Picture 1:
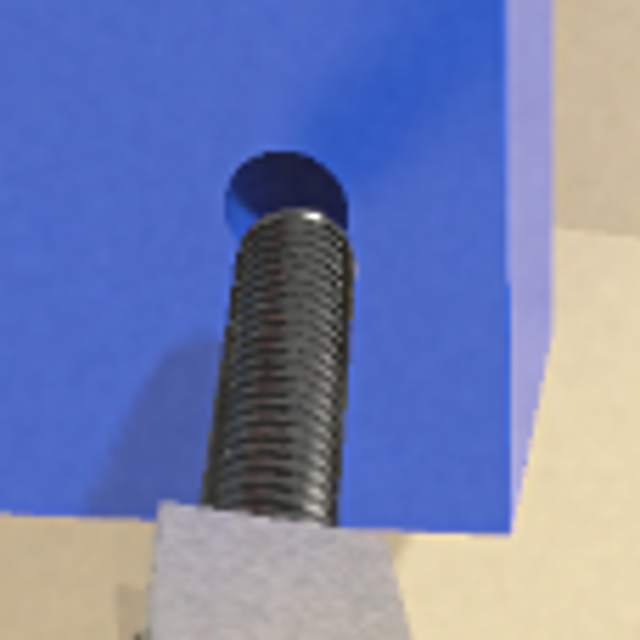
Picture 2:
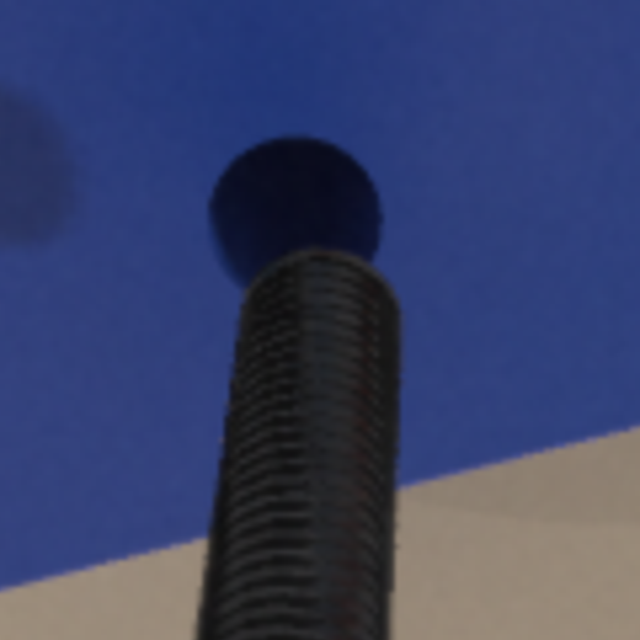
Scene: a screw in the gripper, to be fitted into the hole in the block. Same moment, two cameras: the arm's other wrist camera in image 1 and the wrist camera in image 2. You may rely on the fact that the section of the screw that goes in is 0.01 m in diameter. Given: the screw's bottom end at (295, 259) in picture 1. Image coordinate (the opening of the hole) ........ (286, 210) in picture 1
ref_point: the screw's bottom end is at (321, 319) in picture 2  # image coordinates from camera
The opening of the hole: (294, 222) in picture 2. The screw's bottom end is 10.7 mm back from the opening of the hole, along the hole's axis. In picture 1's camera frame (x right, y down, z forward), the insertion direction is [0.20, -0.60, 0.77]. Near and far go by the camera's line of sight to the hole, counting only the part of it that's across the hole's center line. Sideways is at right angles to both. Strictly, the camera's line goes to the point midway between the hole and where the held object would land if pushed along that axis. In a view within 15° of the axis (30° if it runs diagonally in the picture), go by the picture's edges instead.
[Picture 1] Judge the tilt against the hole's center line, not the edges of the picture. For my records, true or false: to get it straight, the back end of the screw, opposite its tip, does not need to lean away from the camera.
True
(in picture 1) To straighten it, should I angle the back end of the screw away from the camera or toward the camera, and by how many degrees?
Toward the camera, 2 degrees
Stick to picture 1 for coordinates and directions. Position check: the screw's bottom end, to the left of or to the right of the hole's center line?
right
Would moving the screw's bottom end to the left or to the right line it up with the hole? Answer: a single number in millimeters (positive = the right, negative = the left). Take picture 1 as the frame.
-2
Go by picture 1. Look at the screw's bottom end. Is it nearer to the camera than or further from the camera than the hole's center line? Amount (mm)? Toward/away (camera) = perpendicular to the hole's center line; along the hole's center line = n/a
nearer, 2 mm
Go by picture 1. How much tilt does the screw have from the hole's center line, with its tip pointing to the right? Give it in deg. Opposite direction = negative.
-8
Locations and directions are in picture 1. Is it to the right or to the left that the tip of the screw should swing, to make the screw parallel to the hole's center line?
right
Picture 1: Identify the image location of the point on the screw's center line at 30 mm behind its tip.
(271, 482)
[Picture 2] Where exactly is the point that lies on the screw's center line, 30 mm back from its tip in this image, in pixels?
(297, 585)
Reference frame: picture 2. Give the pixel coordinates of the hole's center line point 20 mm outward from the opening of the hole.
(297, 328)
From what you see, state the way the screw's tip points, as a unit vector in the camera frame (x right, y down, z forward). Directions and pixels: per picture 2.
[0.05, -0.59, 0.80]
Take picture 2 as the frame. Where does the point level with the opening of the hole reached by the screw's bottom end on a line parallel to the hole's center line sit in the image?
(318, 263)
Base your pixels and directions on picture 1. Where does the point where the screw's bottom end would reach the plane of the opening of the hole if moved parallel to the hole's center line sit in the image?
(319, 202)
